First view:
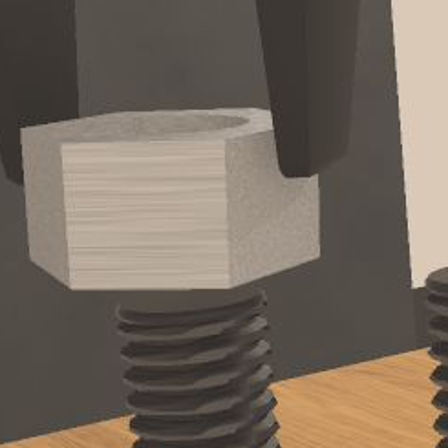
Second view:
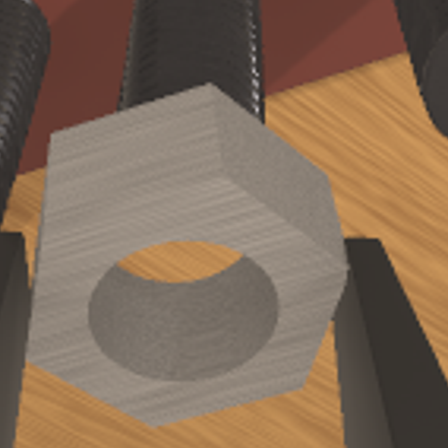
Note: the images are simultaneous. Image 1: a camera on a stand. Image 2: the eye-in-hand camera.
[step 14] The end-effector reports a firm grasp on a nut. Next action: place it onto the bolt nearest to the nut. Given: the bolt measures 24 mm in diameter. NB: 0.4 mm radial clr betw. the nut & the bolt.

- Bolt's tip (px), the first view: (190, 297)
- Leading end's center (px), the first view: (171, 259)
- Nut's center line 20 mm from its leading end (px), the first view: (165, 127)
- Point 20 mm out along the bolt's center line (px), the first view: (176, 167)
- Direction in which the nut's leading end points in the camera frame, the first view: [0.05, 0.97, 0.26]
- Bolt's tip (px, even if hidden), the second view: (187, 180)
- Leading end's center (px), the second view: (176, 217)
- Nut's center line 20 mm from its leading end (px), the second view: (183, 313)
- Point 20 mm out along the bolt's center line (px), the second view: (181, 266)
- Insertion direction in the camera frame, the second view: [0.02, -0.66, 0.75]
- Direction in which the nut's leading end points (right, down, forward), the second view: [-0.07, -0.69, 0.72]
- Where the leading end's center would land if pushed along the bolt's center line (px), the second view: (178, 192)
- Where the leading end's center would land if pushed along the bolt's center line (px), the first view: (176, 300)
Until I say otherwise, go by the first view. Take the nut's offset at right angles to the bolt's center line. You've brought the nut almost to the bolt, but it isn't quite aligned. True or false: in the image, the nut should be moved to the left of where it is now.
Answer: False
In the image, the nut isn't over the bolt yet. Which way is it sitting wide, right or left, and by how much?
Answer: Left, 2.1 mm
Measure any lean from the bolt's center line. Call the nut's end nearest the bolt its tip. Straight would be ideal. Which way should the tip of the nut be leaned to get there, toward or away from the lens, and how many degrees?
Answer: Toward the lens, 3.9°
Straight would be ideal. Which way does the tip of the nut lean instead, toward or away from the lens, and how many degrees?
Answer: Away from the lens, 3.9°
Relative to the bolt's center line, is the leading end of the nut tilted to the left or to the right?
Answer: Left
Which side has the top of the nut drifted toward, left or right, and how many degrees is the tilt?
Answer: Right, 3.5°
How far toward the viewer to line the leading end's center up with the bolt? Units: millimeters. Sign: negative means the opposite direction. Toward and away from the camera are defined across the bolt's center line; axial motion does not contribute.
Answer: -1.3
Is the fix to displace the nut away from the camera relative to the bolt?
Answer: Yes
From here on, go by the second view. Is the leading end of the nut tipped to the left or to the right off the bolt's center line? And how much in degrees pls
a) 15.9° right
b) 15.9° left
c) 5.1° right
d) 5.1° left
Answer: d
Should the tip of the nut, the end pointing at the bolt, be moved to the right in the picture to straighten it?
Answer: Yes
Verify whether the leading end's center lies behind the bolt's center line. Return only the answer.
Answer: Yes
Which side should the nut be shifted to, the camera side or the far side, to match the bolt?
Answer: The camera side, 2.2 mm.
